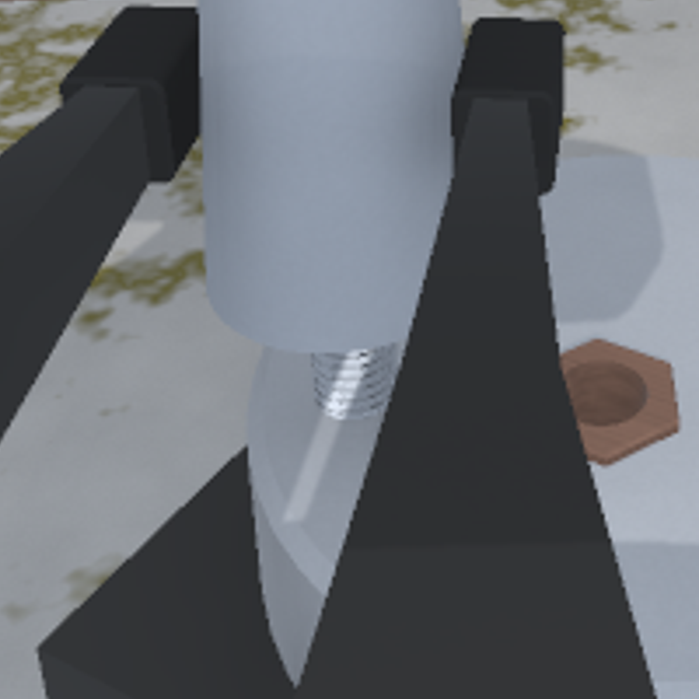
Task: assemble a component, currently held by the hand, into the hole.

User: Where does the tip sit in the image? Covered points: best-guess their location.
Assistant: (356, 393)

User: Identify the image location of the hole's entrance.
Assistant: (601, 392)

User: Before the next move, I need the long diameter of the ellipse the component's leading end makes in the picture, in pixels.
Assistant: 83 px

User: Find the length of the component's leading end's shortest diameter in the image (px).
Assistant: 54 px

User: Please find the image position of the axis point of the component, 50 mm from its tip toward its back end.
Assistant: (332, 18)

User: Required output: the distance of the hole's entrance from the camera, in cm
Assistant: 17.1 cm

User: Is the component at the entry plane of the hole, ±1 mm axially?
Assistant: Yes

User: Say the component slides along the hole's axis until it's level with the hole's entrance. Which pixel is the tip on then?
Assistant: (356, 394)

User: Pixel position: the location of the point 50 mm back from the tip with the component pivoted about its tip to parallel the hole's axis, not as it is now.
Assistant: (332, 18)
